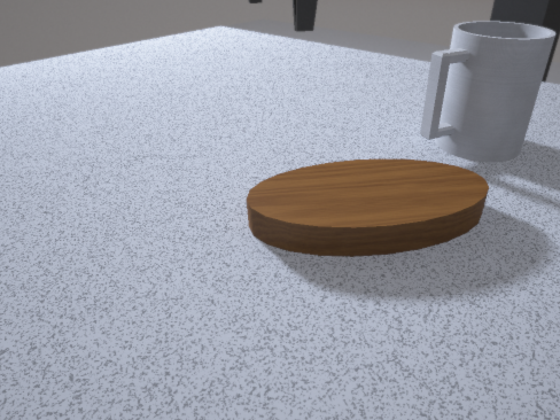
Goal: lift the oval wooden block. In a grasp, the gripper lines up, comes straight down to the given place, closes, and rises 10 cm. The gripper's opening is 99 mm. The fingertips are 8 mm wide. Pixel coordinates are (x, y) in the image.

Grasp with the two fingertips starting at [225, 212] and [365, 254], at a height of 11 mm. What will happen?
A finger catches its edge, and pushes it aside.
